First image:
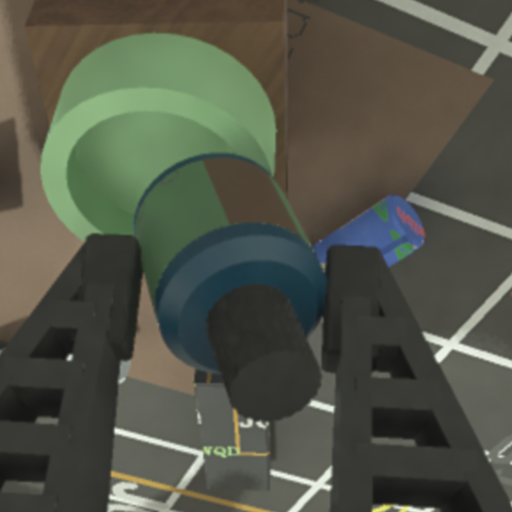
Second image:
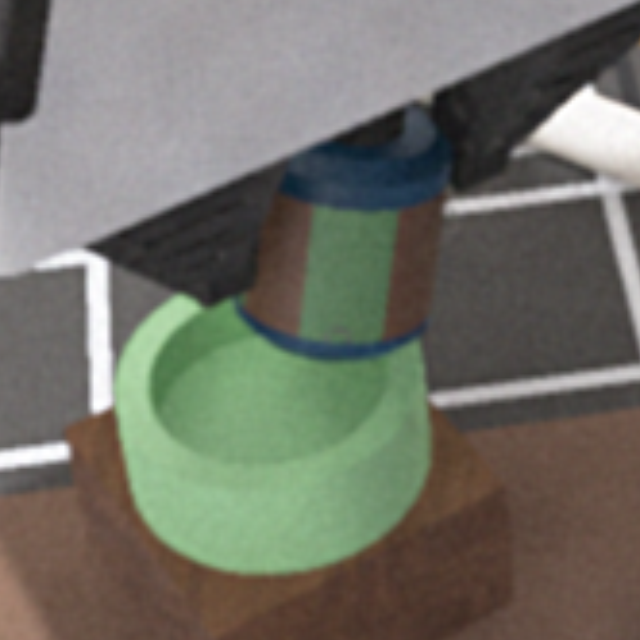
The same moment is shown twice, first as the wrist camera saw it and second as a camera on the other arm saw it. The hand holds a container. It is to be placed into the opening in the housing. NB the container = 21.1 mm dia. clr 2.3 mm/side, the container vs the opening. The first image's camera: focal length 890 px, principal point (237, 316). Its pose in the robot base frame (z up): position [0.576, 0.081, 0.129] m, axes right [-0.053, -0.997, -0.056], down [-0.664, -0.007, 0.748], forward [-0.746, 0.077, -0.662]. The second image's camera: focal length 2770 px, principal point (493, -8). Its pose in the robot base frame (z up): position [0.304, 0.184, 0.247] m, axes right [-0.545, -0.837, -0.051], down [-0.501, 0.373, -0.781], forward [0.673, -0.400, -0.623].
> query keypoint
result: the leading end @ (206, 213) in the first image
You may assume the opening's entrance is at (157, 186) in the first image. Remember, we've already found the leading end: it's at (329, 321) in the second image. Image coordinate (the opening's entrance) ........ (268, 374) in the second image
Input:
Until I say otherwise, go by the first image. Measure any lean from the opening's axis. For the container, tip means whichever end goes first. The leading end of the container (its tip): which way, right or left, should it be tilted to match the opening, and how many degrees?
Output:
Right, 15.3°

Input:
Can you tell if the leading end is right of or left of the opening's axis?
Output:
Right

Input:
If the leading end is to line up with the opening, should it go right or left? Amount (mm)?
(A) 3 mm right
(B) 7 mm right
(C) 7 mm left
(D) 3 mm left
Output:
C

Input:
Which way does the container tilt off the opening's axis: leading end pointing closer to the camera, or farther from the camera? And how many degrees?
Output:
11.6° farther

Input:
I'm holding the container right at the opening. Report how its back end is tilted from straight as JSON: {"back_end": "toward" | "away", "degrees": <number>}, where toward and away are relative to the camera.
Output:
{"back_end": "toward", "degrees": 11.6}

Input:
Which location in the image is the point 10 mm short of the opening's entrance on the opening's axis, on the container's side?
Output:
(148, 235)

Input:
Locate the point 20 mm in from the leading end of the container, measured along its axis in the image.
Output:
(241, 301)

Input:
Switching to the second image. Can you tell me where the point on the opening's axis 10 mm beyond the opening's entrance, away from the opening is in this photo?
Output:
(259, 308)

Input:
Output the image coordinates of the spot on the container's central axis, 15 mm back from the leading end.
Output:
(344, 197)

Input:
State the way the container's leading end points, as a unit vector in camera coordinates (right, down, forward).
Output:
[-0.13, 0.92, 0.38]

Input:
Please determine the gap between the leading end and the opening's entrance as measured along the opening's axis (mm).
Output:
4

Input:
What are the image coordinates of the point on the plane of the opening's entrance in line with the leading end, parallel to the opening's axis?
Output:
(333, 350)

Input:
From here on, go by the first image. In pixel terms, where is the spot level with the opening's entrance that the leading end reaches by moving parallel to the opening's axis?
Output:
(209, 192)

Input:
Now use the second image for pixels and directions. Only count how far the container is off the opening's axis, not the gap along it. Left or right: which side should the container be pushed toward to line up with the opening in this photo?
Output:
left
